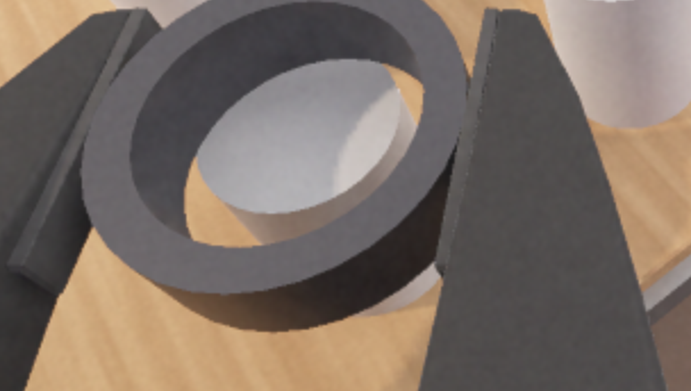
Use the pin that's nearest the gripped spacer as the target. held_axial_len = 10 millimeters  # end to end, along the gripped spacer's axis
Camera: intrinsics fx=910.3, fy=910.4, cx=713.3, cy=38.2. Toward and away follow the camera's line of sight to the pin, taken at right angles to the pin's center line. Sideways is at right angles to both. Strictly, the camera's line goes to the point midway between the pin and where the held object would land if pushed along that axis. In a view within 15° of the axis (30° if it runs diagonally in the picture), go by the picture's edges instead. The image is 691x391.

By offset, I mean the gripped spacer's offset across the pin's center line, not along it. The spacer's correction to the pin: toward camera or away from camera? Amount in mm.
Away from camera, 7.6 mm.
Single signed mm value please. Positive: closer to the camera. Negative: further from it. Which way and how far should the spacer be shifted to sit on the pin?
-7.6
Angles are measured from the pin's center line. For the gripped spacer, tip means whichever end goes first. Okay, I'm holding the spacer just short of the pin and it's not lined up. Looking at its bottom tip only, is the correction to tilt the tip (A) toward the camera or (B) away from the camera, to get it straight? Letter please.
A
